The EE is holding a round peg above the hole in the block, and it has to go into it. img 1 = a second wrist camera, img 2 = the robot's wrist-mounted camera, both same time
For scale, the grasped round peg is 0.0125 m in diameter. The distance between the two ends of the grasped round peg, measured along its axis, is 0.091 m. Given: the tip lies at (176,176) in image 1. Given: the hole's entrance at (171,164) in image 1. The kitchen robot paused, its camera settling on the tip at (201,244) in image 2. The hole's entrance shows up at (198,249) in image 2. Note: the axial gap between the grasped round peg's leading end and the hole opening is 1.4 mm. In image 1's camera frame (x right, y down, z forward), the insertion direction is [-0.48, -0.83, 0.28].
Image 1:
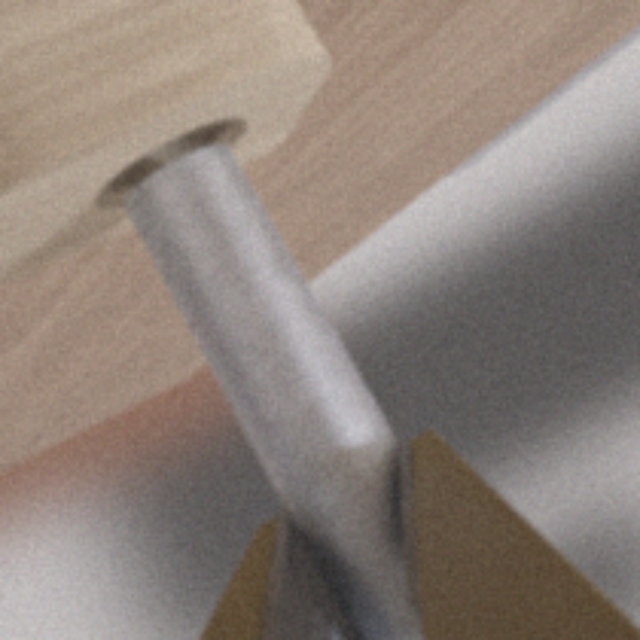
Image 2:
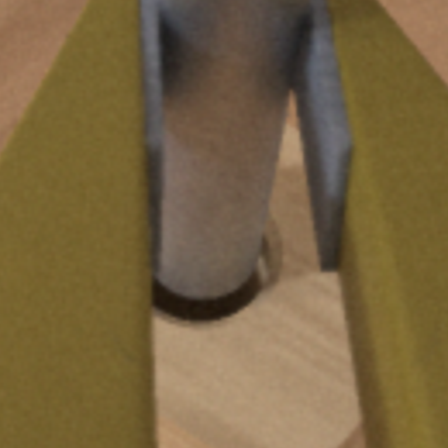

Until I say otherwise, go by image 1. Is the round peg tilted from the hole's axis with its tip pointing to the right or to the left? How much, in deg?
Left, 0.2 deg
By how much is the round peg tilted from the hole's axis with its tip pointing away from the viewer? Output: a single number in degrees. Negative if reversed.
0.1
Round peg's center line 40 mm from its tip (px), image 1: (375,536)
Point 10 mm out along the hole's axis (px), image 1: (217,248)
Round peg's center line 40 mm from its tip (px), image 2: (226,46)
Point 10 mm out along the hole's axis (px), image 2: (204,208)
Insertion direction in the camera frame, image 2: [-0.01, 0.51, 0.86]
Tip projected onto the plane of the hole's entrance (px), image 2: (200,249)
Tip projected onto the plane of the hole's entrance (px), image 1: (170,165)
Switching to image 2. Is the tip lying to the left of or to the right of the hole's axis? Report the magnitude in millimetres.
Right, 0.2 mm
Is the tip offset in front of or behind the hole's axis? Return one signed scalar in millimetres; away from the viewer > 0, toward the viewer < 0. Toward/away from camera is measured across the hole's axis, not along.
0.0
